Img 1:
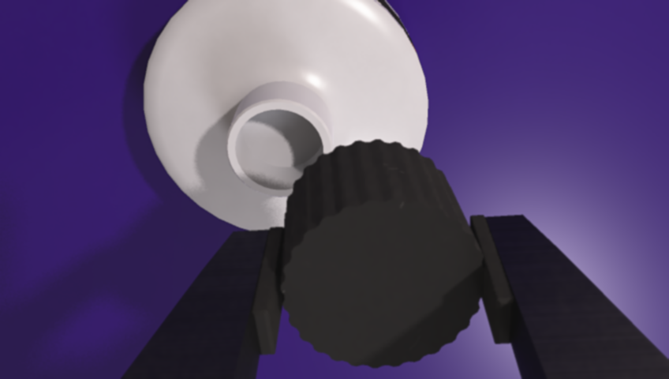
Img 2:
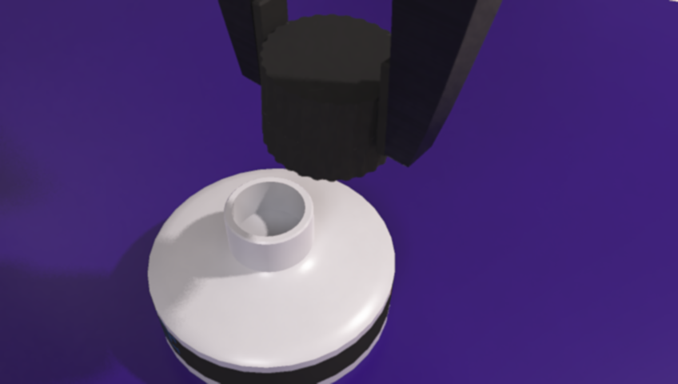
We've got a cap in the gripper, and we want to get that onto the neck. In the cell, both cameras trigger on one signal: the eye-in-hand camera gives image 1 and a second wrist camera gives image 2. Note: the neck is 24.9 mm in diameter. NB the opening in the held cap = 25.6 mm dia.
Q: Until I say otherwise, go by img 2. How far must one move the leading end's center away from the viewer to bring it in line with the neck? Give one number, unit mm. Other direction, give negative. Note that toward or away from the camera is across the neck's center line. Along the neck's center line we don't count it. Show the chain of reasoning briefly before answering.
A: Img 2: leading end at [329, 132], neck at [268, 208]
Img 1: leading end at [370, 218], neck at [279, 151]
Let g be the gap along the axis, d the offset away from img 2's camera, and s the offset to the right in img 2
s ≈ 15.7 mm
In img 2 it looks 15.5 mm out along the axis: 0.67 g + 0.74 d - 0.05 s = 15.5
In img 1 it looks 8.3 mm out along the axis: 0.43 g - 0.43 d - 0.8 s = 8.3
Solving: g = 37.0 mm, d = -11.5 mm
So: 11.5
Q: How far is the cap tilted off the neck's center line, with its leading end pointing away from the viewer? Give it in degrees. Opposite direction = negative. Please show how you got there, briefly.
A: If it were straight, the cap would be seen about 48° from end-on
It's seen about 47° from end-on
Its tail end leans 48 - 47 = 1° toward the viewer, so its leading end points away from the viewer
So: 1
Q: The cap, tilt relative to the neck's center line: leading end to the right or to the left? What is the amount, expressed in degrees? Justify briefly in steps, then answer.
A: Leading end at [329, 132]
20 mm back along its center line: [335, 59]
If it were straight, that would be at [330, 57]
The difference has a component of 4.8 px to the right
At about 4.99 px/mm, that's 4.8 / 4.99 = 1.0 mm
Its tail end leans asin(1.0 / 20) = 3° that way, so its leading end points to the left
So: left, 3°
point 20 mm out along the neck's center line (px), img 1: [271, 192]
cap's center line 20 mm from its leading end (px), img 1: [383, 286]
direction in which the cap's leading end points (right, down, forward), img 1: [-0.05, -0.46, 0.89]
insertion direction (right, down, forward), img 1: [0.00, -0.47, 0.88]
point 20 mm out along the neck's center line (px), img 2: [263, 155]
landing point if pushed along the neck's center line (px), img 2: [327, 237]
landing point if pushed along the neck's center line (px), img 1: [362, 133]
